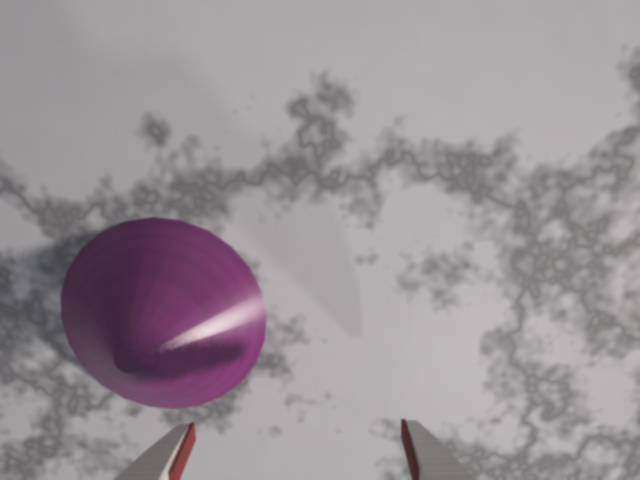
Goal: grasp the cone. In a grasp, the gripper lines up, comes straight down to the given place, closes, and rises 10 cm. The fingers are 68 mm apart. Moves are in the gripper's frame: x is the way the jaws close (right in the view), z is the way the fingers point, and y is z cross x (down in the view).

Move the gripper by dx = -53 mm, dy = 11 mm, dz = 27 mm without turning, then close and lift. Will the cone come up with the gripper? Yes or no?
No

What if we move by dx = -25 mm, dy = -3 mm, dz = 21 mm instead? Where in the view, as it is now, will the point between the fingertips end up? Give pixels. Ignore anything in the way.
(234, 386)
